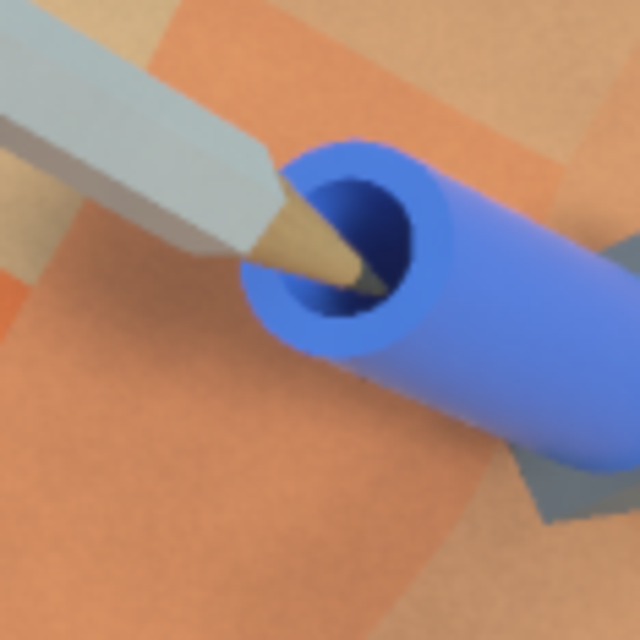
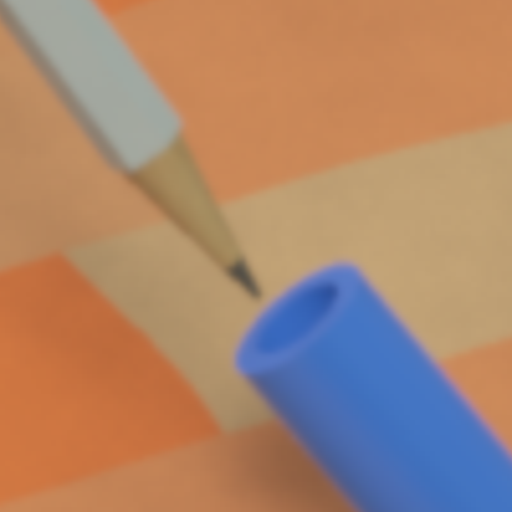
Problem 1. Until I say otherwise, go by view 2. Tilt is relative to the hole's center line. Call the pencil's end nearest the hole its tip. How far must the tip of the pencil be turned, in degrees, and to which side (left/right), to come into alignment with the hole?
3 degrees, right

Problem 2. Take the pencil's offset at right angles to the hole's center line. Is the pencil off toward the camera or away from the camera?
toward the camera

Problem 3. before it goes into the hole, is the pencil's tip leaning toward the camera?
yes

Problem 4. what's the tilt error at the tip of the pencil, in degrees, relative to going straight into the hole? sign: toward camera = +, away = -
+4°
